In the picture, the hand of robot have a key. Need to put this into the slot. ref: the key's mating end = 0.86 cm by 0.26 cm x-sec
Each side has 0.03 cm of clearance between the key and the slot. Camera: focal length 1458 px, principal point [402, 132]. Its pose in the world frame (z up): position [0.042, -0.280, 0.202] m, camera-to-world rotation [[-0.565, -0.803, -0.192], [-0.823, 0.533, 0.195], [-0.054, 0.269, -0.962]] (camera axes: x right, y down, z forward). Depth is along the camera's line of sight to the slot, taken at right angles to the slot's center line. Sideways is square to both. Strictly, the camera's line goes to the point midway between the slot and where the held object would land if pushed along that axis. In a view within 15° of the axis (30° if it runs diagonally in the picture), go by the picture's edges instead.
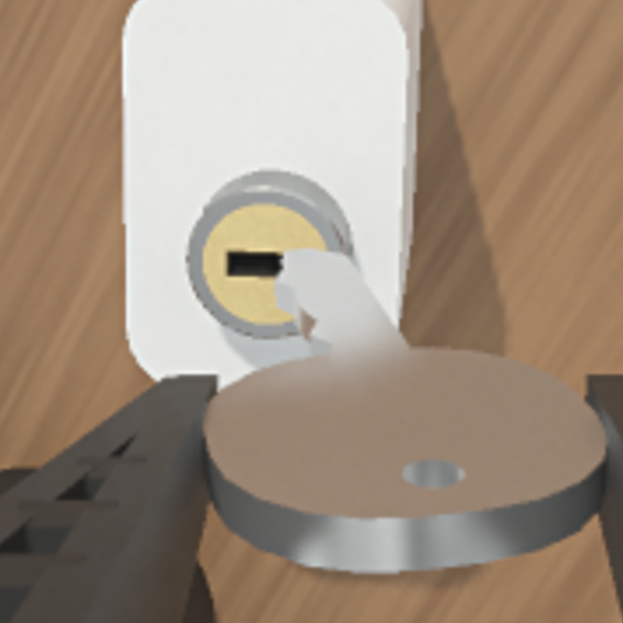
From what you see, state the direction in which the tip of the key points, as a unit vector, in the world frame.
[0.13, 0.27, -0.96]
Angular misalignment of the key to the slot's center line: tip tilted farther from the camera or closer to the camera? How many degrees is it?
farther, 8.5°
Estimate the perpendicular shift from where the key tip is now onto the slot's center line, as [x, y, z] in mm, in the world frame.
[-3.4, 10.2, 0.0]
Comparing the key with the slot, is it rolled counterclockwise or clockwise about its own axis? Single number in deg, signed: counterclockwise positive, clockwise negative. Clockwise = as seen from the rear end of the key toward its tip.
1.8
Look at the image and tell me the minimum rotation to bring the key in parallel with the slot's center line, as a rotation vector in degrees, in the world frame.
[-15, 8, 0]
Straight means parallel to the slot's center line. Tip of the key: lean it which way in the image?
Right
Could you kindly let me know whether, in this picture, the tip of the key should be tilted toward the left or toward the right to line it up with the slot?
The tip should be tilted toward the right.
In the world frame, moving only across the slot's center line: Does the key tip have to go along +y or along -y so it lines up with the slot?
+y
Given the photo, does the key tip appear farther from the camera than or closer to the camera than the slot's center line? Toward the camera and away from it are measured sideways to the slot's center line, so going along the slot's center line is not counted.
closer
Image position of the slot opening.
[266, 264]
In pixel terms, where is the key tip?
[298, 262]
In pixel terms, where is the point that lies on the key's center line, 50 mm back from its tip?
[429, 493]
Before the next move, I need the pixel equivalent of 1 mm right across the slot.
8.8
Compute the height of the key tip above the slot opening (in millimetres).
21.6 mm
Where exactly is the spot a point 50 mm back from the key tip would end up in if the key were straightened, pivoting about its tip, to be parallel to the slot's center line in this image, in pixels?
[203, 533]
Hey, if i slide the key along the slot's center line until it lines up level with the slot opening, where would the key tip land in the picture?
[321, 193]
